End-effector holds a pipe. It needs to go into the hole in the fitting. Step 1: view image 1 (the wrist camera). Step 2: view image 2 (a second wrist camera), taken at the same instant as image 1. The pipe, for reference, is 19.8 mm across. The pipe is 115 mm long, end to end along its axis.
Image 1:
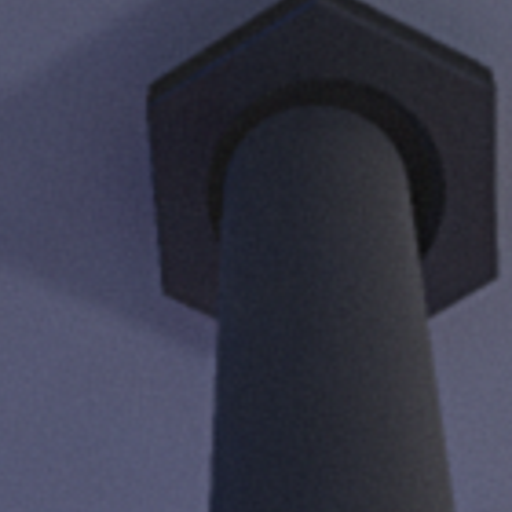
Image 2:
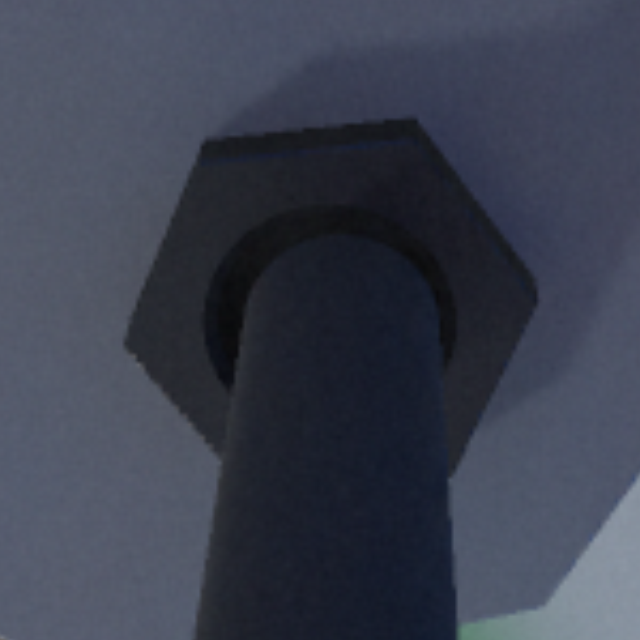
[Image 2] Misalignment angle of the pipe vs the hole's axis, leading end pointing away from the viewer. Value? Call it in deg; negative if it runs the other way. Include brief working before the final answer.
Leading end at [341, 327]
50 mm back along its center line: [330, 555]
If it were straight, that would be at [331, 556]
The difference has a component of 1.0 px toward the viewer
At about 10.96 px/mm, that's 1.0 / 10.96 = 0.1 mm
Its back end leans asin(0.1 / 50) = 0° that way
Answer: 0
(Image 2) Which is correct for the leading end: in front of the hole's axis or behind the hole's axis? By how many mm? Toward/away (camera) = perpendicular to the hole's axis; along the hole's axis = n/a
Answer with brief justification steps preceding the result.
Image 2: leading end at [341, 327], hole at [330, 326]
Image 1: leading end at [315, 195], hole at [326, 195]
Let g be the gap along the axis, d the offset away from image 2's camera, and s the offset to the right in image 2
s ≈ 1.2 mm
In image 2 it looks 0.1 mm out along the axis: 0.37 g + 0.93 d - 0.01 s = 0.1
In image 1 it looks -0.1 mm out along the axis: 0.35 g - 0.71 d - 0.61 s = -0.1
Solving: g = 1.1 mm, d = -0.3 mm
Answer: 0.3 mm in front
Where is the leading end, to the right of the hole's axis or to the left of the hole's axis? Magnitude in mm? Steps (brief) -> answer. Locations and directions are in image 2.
Leading end at [341, 327], hole at [330, 326]
Gap along the axis ≈ 1.2 mm
Pushed straight in, it lands at [341, 323]
Its miss has a component of 11.7 px to the right
Scale that way ≈ 9.81 px/mm
Offset = 11.7 / 9.81 = 1.2 mm
Answer: 1.2 mm right
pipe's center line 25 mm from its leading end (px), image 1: [320, 286]
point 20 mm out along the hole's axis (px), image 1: [330, 265]
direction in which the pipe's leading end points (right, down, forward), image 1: [-0.04, -0.51, 0.86]
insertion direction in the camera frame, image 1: [-0.04, -0.51, 0.86]
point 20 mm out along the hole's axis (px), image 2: [325, 404]
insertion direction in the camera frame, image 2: [-0.01, -0.45, 0.89]
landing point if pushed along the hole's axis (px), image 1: [315, 191]
